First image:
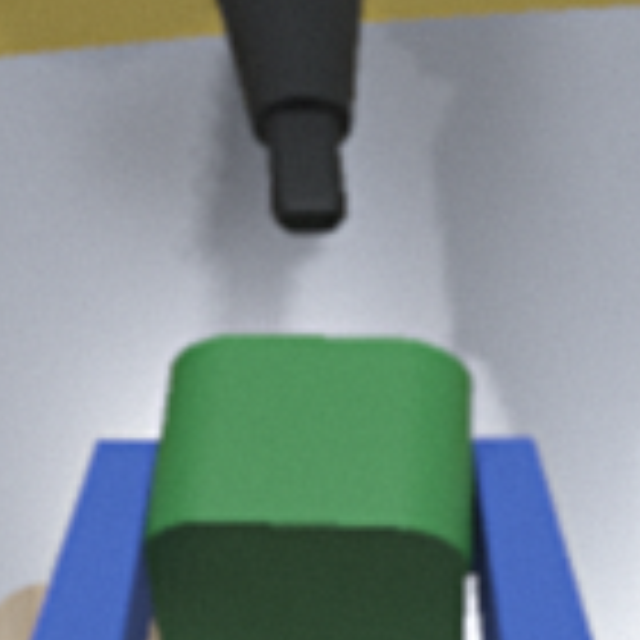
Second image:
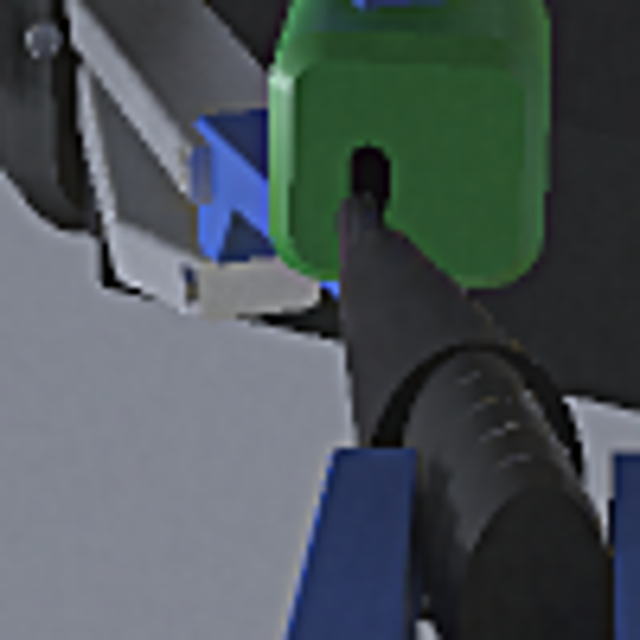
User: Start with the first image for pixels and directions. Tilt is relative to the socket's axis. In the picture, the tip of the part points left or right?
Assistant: right
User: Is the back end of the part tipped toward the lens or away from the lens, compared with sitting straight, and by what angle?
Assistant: Away from the lens, 12°
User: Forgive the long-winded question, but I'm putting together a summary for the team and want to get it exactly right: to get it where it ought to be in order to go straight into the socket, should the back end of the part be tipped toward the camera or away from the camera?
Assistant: Toward
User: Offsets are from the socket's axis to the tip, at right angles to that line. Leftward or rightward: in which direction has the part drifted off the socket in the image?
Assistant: Leftward
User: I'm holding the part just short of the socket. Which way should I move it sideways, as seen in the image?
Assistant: Right.
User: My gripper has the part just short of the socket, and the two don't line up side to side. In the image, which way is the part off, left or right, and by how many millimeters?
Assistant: Left, 4.0 mm
